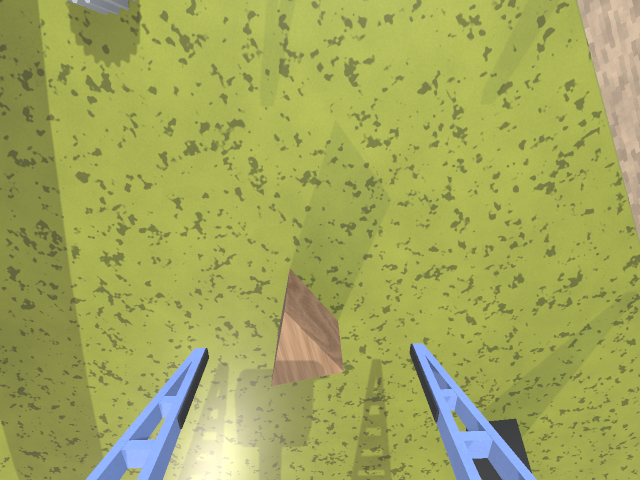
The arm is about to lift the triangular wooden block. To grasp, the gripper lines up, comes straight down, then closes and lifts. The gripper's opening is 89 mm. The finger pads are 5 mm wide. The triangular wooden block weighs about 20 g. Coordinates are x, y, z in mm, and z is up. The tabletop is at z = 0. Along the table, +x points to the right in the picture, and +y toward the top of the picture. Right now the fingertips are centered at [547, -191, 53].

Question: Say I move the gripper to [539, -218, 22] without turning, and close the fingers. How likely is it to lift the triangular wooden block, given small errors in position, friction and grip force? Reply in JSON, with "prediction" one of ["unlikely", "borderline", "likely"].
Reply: {"prediction": "borderline"}
